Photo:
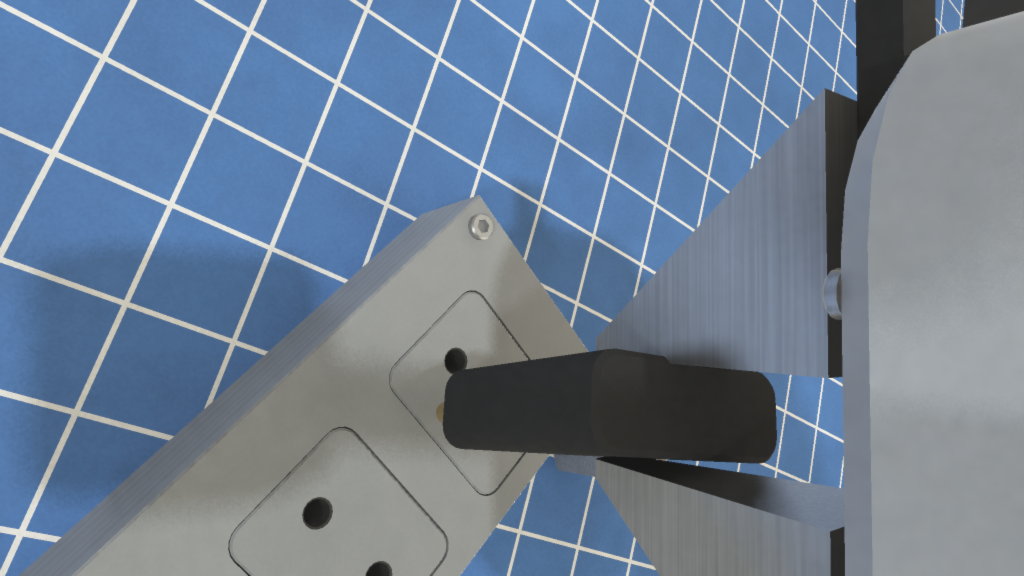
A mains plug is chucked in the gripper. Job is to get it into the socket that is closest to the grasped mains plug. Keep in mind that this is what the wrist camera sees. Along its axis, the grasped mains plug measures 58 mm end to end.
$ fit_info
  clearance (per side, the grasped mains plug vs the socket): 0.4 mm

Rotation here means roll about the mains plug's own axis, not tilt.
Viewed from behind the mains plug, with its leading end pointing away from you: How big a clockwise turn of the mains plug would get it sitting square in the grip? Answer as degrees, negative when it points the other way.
-8
